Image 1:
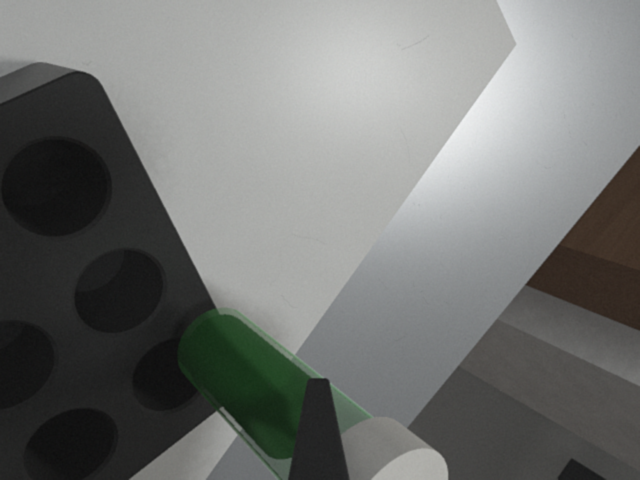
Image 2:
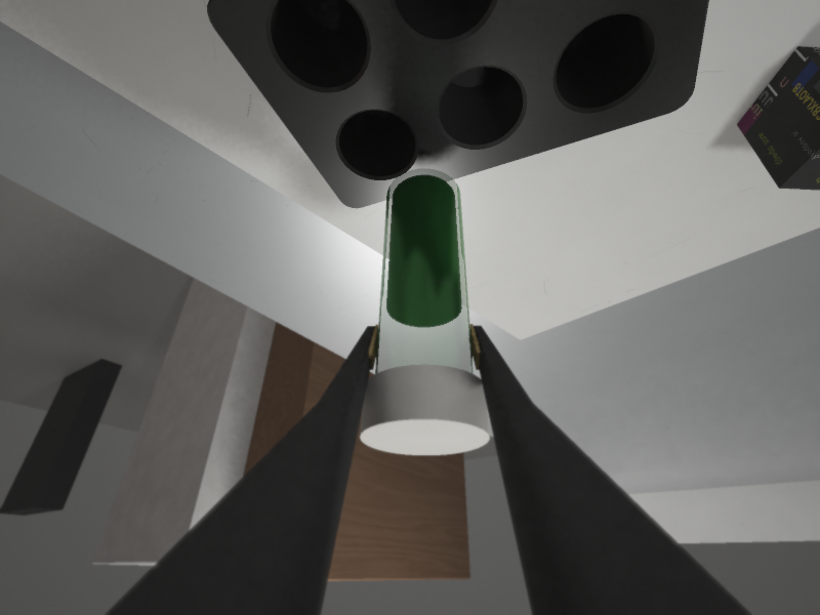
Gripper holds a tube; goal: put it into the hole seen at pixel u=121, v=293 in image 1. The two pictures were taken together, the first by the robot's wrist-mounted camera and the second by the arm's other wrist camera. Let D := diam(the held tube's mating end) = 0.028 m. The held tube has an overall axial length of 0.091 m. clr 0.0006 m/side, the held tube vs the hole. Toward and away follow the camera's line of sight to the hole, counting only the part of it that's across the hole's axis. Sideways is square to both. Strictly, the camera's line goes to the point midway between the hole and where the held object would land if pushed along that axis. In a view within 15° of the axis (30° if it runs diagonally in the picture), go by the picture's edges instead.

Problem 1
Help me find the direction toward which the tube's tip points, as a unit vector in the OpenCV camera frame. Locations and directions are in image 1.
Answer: [-0.59, -0.29, 0.76]

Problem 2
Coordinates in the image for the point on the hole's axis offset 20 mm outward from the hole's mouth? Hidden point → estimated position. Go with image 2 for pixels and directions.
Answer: (485, 147)

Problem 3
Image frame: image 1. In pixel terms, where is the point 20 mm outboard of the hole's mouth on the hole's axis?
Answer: (143, 316)

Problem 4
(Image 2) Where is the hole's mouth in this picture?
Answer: (480, 111)

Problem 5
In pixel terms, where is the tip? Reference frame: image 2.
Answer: (423, 196)

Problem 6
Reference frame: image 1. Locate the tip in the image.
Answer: (214, 344)

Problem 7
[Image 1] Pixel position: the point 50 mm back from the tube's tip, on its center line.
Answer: (295, 420)

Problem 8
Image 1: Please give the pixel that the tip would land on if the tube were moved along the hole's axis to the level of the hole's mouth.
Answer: (194, 325)

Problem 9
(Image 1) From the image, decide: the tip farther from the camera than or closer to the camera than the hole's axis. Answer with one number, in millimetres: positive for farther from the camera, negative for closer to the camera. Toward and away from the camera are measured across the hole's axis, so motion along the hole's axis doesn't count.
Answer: 30.2

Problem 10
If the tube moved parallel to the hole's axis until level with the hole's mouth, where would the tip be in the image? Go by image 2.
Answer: (423, 168)
